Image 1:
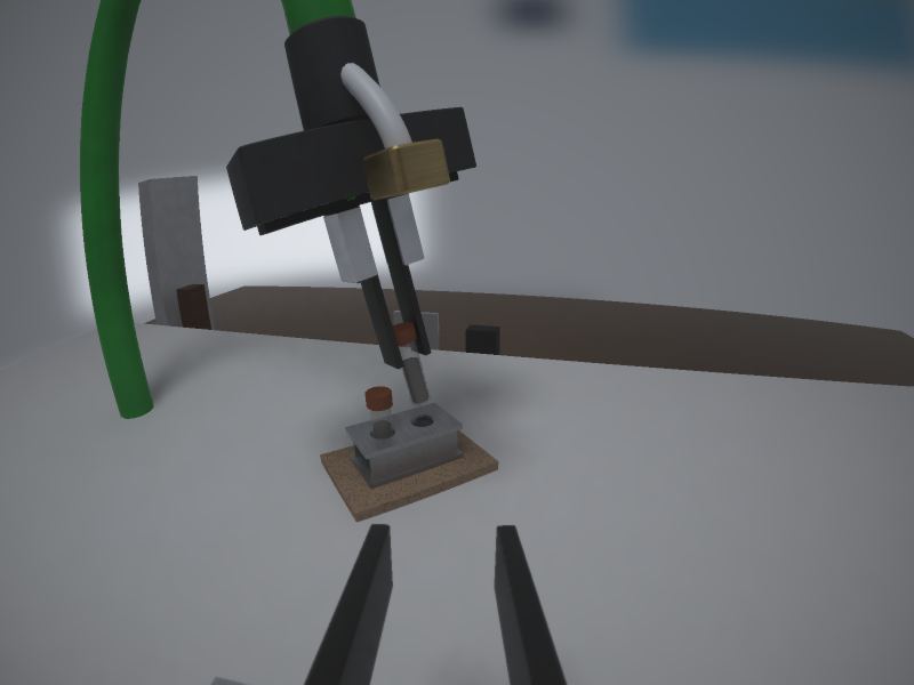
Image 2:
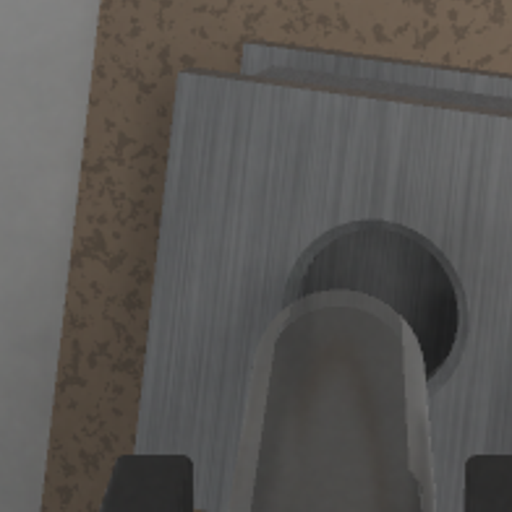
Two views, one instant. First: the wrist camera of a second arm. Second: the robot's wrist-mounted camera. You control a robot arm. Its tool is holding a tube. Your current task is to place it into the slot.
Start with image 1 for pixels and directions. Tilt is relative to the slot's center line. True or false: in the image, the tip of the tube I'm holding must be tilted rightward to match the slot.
False

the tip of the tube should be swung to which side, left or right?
left
